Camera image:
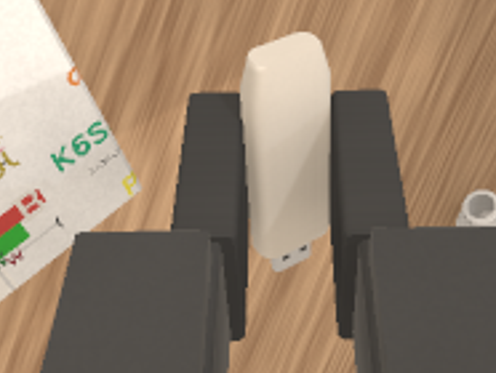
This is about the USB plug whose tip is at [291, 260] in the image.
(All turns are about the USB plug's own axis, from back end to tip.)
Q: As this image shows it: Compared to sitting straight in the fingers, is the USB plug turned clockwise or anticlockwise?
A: anticlockwise
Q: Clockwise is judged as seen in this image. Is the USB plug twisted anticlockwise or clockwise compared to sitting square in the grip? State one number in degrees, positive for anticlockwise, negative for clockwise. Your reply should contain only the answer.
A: 31
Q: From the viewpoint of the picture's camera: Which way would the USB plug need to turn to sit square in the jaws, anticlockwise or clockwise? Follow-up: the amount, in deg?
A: 31 deg clockwise
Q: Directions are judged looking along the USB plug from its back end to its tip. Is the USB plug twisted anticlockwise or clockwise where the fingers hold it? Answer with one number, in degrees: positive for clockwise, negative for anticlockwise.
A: -31
